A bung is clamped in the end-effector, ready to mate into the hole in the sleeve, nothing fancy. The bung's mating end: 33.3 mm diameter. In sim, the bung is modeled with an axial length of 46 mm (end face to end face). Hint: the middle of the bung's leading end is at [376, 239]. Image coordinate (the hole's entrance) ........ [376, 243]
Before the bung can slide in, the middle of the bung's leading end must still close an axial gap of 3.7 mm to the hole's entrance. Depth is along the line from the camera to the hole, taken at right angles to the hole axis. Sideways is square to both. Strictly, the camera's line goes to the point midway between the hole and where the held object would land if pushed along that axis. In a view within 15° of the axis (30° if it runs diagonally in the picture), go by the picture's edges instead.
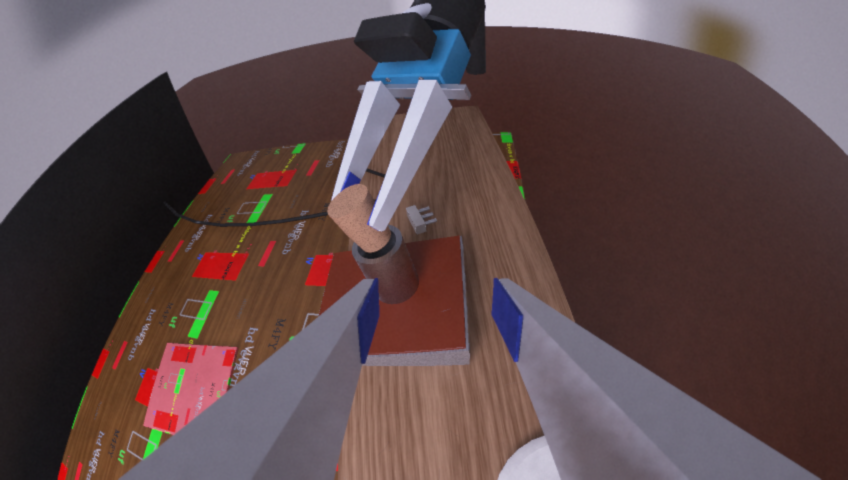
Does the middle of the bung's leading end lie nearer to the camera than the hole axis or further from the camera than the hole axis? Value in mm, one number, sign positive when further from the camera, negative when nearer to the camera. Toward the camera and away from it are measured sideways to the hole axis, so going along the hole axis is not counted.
1
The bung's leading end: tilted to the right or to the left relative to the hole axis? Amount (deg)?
9 degrees right
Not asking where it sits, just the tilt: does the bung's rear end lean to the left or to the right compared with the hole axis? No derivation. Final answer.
Left
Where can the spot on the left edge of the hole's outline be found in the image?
[358, 252]
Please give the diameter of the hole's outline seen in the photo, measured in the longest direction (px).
41
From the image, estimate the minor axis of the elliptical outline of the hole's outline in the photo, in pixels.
27
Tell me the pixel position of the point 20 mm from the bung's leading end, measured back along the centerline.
[364, 223]
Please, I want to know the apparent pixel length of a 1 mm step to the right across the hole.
1.2
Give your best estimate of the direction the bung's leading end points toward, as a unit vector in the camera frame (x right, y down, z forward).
[0.39, 0.63, 0.67]
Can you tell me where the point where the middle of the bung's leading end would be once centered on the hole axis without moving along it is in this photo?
[375, 240]
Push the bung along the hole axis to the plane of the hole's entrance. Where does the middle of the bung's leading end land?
[377, 242]
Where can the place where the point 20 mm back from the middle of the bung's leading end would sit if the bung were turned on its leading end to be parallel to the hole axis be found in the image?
[368, 221]
